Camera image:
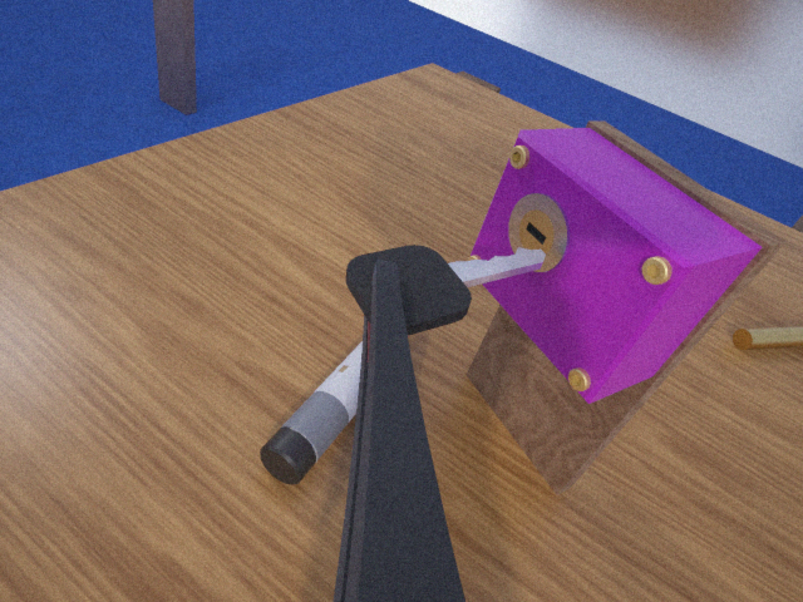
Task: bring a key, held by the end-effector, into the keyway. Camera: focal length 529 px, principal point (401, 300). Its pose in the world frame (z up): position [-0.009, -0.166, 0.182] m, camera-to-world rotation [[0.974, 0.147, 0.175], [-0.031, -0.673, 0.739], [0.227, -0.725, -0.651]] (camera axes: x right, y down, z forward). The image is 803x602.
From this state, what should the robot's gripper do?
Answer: Tilt the key's back end 6° nearer to the camera, pivoting on its tip. Move the key 6.3 mm toward the top of the picture and 4.6 mm further from the camera. Then push it straight in.

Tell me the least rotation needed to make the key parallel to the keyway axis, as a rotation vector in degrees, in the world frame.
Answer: [-2, 5, 3]

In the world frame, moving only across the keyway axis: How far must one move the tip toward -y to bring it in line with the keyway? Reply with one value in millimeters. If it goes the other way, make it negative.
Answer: -6.8

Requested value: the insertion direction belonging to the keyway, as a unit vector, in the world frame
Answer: [0.88, 0.47, 0.00]
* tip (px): (541, 255)
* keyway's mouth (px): (536, 233)
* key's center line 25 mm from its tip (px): (466, 273)
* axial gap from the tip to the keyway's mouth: 3.9 mm
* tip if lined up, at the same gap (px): (526, 235)
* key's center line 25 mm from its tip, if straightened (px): (471, 269)
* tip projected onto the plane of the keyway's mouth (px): (551, 253)
